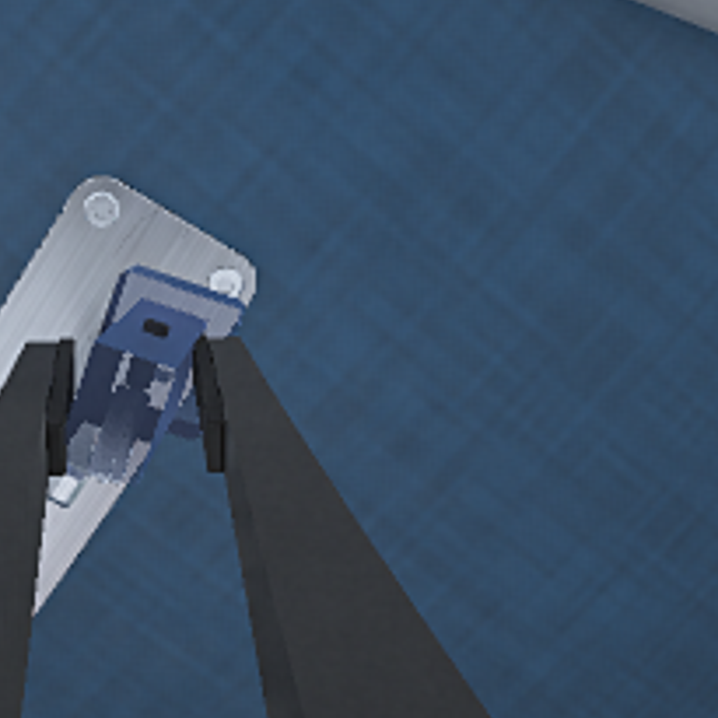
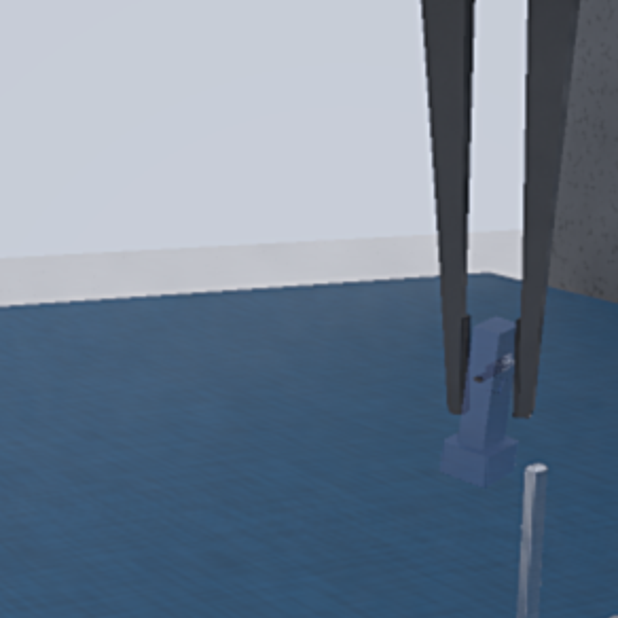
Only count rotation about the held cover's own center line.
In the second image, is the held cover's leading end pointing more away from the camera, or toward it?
away

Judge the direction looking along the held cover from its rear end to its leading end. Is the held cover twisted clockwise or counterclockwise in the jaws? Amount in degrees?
clockwise, 20°

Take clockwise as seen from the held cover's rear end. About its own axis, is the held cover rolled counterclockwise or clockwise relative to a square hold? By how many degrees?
clockwise, 20°

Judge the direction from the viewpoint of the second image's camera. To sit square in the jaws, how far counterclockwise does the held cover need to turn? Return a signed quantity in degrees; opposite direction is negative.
+20

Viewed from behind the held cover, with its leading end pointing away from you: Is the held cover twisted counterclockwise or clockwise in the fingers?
clockwise
